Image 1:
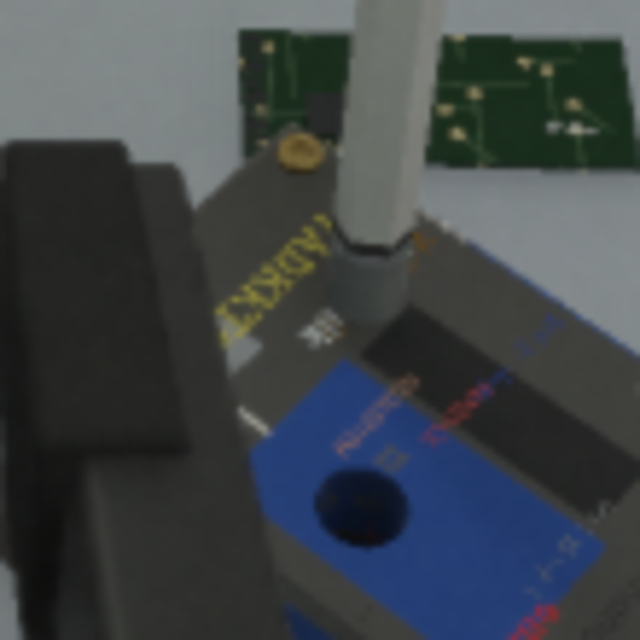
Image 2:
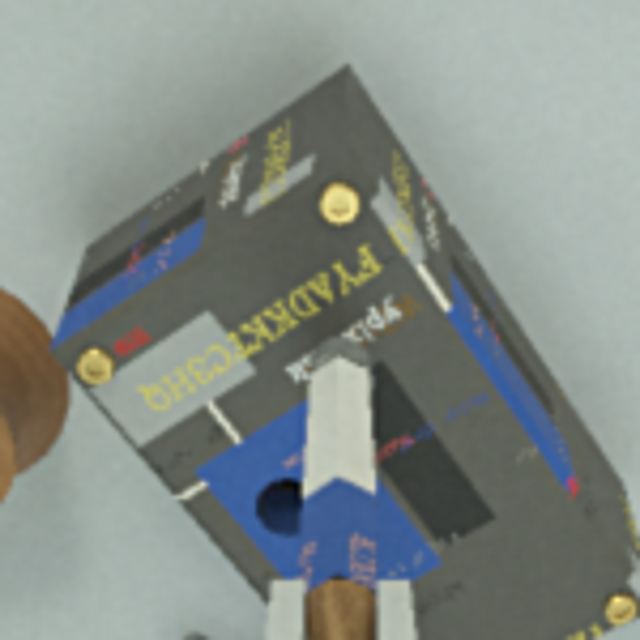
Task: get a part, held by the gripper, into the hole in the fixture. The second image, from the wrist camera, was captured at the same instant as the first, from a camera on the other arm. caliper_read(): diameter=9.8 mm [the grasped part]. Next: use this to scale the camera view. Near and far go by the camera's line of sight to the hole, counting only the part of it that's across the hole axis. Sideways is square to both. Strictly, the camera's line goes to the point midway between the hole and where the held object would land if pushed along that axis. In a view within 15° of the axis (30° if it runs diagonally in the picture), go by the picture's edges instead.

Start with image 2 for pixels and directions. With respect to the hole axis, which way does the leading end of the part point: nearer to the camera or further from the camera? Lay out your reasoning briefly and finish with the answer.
Leading end at (340, 365)
50 mm back along its center line: (340, 457)
If it were straight, that would be at (339, 527)
The difference has a component of 66.0 px nearer to the camera
At about 6.71 px/mm, that's 66.0 / 6.71 = 9.8 mm
Its back end leans asin(9.8 / 50) = 11° that way, so its leading end points further from the camera
=> further

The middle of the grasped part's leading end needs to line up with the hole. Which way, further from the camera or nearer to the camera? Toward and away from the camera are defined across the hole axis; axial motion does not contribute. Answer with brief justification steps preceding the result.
Image 2: leading end at (340, 365), hole at (288, 507)
Image 1: leading end at (363, 301), hole at (361, 507)
Let g be the gap along the axis, d the offset away from image 2's camera, and s the offset to the right in image 2
s ≈ 7.7 mm
In image 2 it looks -22.8 mm out along the axis: 0.5 g + 0.87 d - 0.02 s = -22.8
In image 1 it looks 24.9 mm out along the axis: 0.52 g - 0.74 d + 0.43 s = 24.9
Solving: g = 2.5 mm, d = -27.4 mm
=> further

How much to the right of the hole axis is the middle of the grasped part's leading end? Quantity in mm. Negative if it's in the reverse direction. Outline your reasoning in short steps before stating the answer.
Leading end at (340, 365), hole at (288, 507)
Gap along the axis ≈ 2.5 mm
Pushed straight in, it lands at (340, 359)
Its miss has a component of 47.0 px to the right
Scale that way ≈ 6.1 px/mm
Offset = 47.0 / 6.1 = 7.7 mm
=> +7.7
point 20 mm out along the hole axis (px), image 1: (388, 419)
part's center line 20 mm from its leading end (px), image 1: (378, 182)
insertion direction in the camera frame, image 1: [0.05, 0.57, 0.82]
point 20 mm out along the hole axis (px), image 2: (285, 570)
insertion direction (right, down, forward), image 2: [-0.02, -0.59, 0.81]
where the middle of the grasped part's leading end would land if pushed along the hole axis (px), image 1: (360, 312)
